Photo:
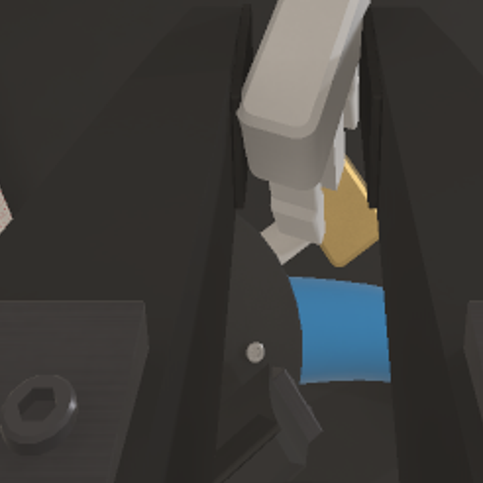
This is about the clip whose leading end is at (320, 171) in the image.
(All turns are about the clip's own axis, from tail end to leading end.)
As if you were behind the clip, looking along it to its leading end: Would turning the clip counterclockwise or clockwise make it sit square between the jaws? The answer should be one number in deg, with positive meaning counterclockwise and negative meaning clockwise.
18
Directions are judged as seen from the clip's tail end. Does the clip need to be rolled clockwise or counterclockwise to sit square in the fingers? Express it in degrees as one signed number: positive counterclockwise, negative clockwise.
18
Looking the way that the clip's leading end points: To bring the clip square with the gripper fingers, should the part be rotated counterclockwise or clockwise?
Counterclockwise
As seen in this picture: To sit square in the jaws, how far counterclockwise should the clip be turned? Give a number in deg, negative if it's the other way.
18
